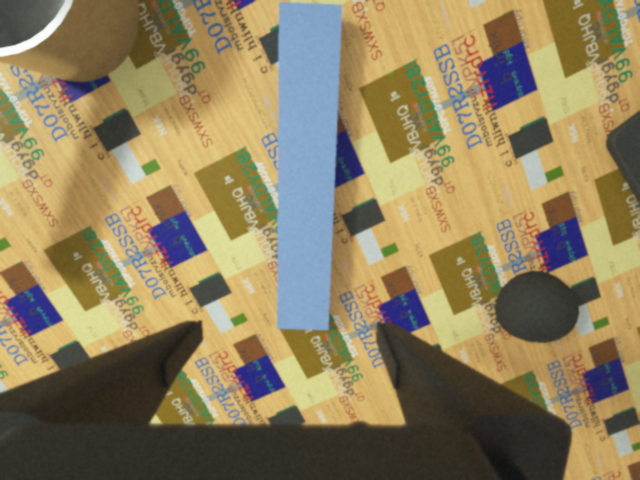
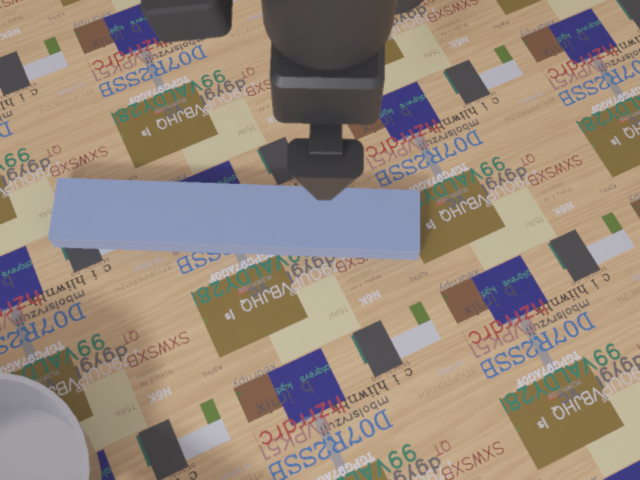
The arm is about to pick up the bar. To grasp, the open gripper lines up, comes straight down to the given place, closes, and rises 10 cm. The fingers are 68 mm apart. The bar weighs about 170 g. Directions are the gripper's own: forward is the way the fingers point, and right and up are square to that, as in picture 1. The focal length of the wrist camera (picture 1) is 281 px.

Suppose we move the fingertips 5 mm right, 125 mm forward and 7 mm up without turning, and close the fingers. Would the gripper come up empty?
No.
